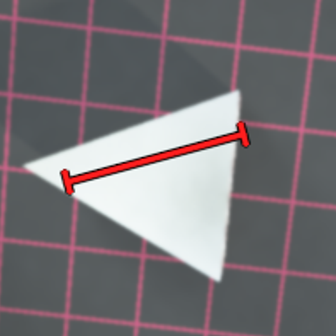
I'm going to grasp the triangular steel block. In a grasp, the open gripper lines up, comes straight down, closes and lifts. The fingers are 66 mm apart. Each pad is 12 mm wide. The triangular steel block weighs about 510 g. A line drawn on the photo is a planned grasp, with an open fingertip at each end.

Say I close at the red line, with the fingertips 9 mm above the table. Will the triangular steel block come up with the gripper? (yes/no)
no
